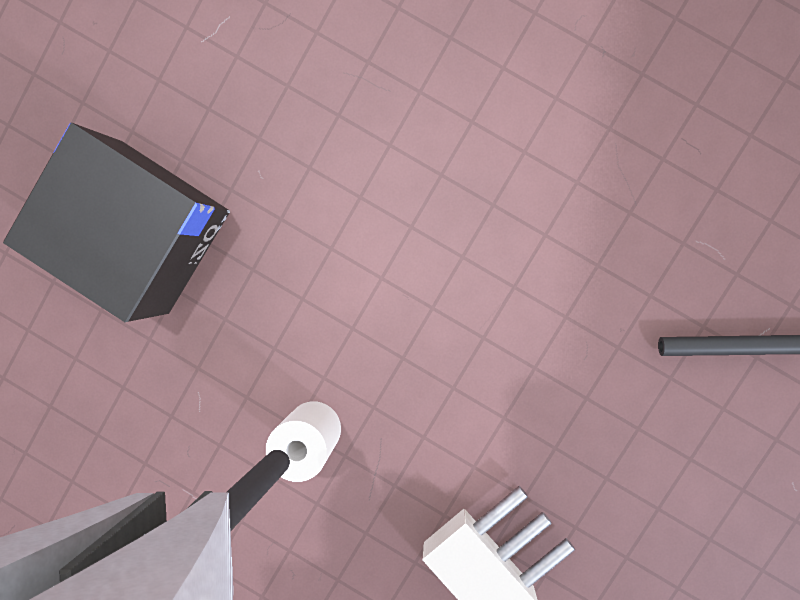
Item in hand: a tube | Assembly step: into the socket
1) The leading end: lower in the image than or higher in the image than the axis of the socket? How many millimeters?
Higher, 8.6 mm
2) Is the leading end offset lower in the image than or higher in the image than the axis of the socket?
Higher
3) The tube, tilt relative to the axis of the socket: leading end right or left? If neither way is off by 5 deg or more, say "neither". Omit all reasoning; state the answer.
neither
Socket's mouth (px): x=296, y=451
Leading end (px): x=277, y=461
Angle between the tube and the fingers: 3 deg
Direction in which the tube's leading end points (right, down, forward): [0.13, -0.06, 0.99]
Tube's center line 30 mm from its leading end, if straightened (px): x=239, y=508
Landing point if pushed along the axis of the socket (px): x=308, y=424
